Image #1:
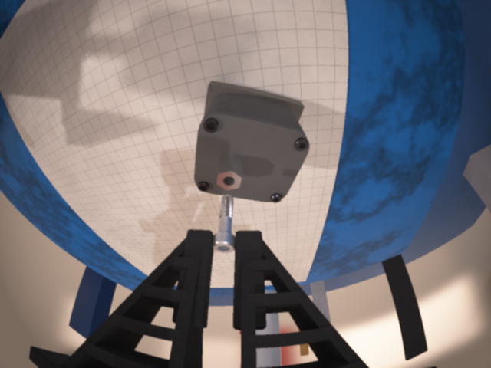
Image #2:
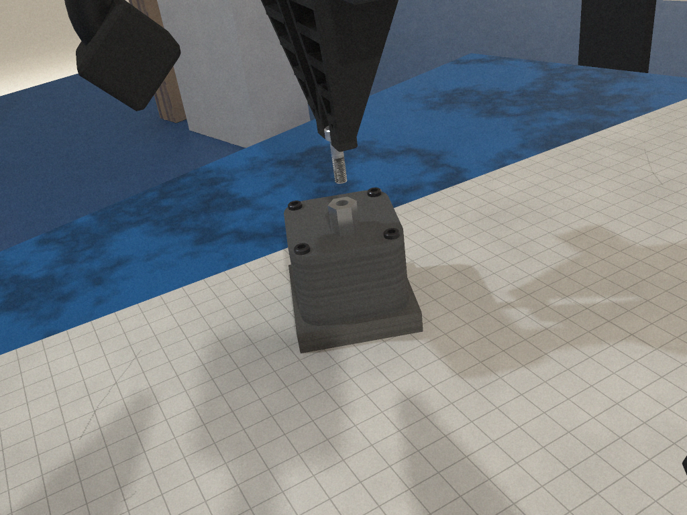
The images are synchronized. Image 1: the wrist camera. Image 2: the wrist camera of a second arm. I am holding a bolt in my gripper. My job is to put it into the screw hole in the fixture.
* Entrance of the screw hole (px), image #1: (228, 181)
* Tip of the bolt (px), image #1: (227, 198)
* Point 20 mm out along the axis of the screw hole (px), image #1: (225, 218)
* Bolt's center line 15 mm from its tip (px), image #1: (225, 229)
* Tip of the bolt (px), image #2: (341, 181)
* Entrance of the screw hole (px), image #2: (342, 203)
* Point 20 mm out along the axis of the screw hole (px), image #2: (335, 157)
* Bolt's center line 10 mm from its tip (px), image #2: (338, 158)
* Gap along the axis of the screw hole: 9.4 mm
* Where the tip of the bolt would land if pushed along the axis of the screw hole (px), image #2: (343, 202)
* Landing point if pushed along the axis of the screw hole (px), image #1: (229, 182)

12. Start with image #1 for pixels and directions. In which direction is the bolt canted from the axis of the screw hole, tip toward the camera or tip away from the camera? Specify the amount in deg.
0.0°

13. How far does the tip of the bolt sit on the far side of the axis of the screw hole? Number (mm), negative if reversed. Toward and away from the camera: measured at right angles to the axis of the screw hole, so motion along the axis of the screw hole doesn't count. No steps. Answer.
0.8

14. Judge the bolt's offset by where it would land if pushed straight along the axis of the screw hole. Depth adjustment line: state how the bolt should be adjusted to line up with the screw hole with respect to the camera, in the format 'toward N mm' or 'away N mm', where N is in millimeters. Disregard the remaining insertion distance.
toward 0.8 mm

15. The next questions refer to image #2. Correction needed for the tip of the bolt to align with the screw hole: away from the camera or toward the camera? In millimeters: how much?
0.3 mm toward
